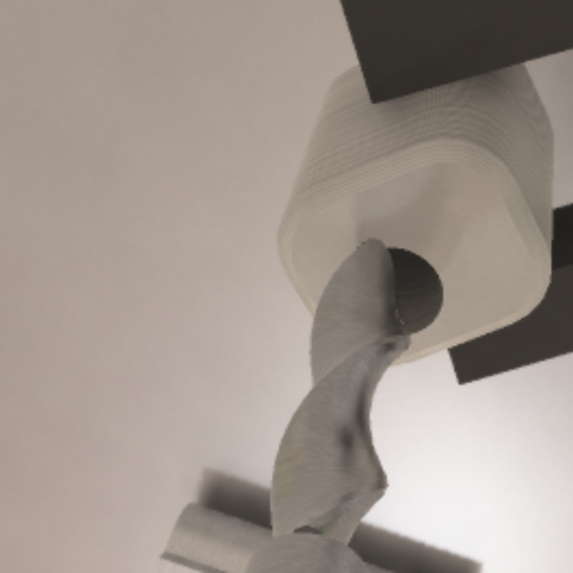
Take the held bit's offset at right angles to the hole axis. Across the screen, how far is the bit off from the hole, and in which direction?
2.4 mm to the left
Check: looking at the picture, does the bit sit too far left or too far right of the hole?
Too far left
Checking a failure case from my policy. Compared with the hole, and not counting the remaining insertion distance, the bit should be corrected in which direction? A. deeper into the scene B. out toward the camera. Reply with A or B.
A
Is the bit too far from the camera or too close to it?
Too close to the camera, by 1.0 mm.
